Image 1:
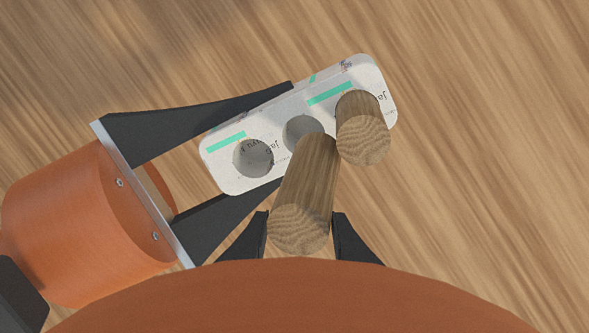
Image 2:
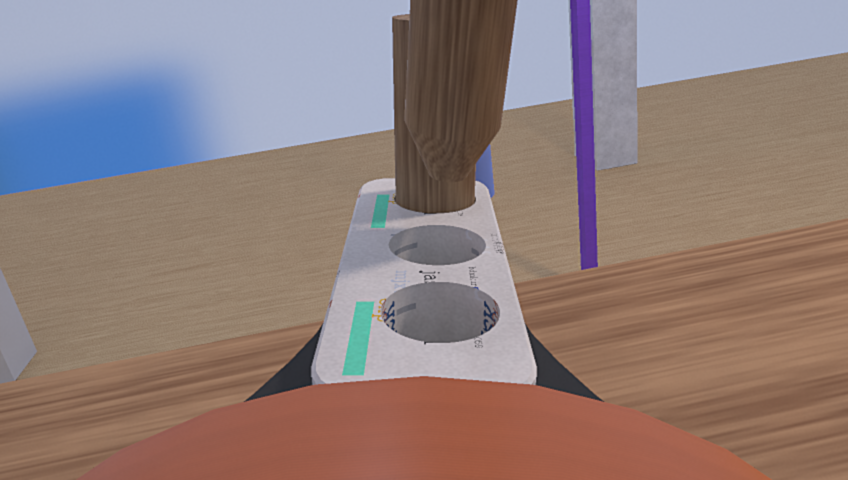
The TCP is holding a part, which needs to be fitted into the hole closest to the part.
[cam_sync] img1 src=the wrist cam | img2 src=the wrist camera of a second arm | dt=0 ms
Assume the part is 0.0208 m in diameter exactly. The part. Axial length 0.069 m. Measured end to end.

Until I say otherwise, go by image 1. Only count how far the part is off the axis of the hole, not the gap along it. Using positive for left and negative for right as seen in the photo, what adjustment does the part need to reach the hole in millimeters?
+9 mm
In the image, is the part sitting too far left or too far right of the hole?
Right
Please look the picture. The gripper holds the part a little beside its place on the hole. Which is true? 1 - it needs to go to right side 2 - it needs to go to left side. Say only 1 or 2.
2
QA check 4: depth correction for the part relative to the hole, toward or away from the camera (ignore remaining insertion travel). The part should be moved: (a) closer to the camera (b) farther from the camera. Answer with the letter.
b
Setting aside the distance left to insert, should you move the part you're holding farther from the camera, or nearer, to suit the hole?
Farther
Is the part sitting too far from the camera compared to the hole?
No
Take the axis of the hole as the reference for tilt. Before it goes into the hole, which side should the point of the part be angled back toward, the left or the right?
It should be angled back toward the left.
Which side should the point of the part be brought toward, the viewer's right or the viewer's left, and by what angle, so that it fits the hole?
The viewer's left, 4°
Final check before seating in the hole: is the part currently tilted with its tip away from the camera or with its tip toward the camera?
It is tilted with its tip 7° toward the camera.
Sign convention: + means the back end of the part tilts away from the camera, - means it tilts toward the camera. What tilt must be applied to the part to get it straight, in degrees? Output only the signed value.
-7
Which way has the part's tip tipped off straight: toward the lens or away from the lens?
Toward the lens, by 7°.
